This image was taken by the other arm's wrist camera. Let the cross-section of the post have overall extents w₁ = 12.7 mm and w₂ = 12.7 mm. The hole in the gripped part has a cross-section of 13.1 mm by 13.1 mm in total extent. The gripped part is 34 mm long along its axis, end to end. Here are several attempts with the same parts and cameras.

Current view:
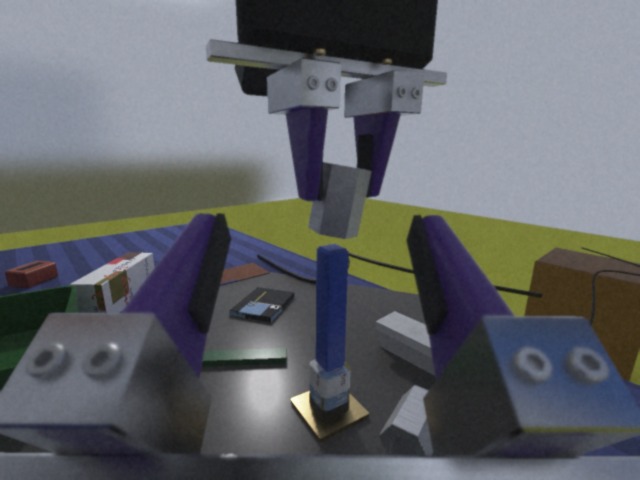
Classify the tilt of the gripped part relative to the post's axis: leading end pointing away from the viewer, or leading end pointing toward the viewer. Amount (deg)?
3 degrees toward
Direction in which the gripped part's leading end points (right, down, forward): [-0.18, 0.96, 0.23]

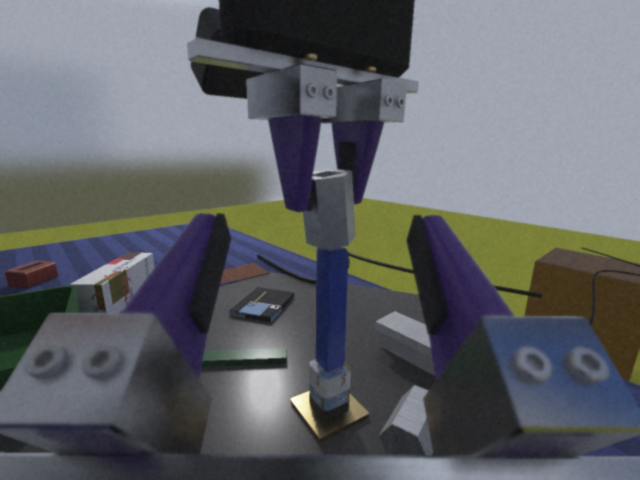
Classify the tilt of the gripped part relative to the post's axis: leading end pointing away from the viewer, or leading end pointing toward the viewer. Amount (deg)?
5 degrees away
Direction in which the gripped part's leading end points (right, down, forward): [0.09, 0.93, 0.35]

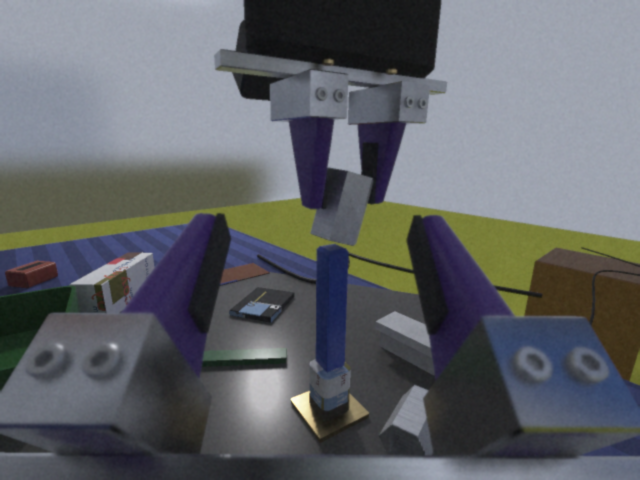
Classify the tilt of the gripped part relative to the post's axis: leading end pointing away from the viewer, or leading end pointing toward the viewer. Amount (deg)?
10 degrees toward
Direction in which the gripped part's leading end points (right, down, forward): [-0.26, 0.96, 0.11]

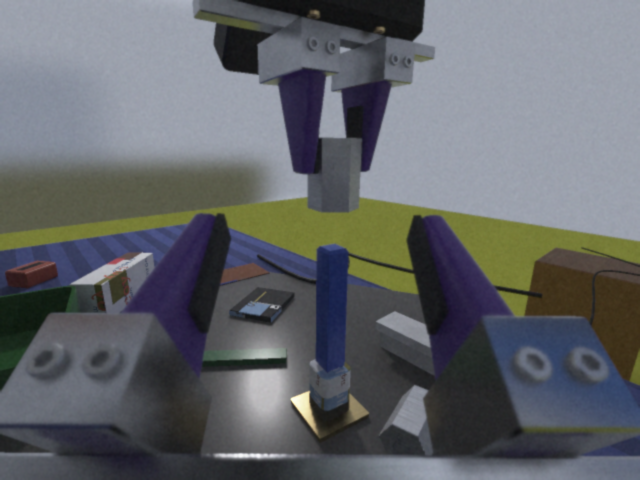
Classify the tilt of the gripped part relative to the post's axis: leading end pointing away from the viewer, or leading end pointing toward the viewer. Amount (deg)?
0 degrees
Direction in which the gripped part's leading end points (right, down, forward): [-0.01, 0.96, 0.27]

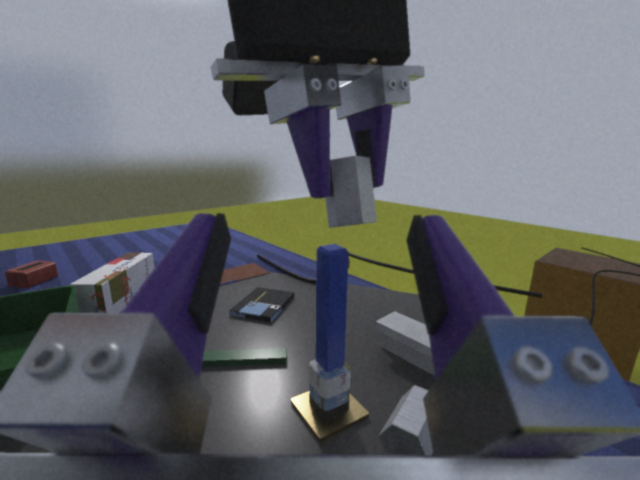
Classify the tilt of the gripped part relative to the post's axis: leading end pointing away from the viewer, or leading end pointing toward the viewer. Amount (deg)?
14 degrees toward
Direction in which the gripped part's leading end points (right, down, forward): [0.12, 0.99, 0.02]

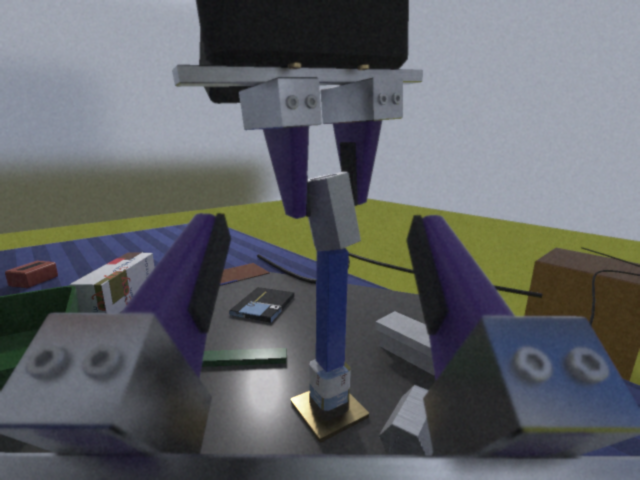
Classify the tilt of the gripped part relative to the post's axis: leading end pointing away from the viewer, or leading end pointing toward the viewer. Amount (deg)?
1 degree toward
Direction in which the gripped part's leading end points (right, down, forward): [0.21, 0.95, 0.23]

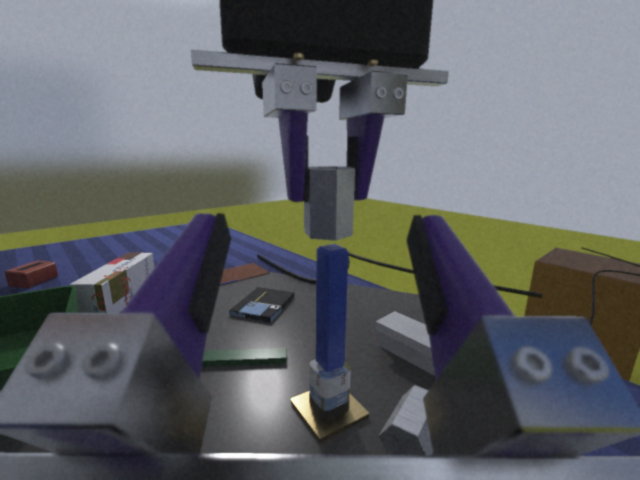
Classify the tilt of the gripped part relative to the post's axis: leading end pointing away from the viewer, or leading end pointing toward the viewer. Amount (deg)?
1 degree away
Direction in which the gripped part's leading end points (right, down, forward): [0.00, 0.96, 0.29]

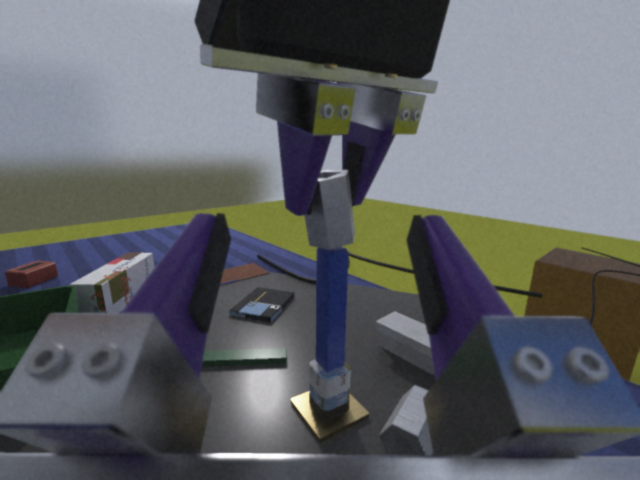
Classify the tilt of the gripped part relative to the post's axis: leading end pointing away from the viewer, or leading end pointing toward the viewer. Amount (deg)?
6 degrees away
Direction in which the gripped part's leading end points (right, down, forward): [0.14, 0.92, 0.36]
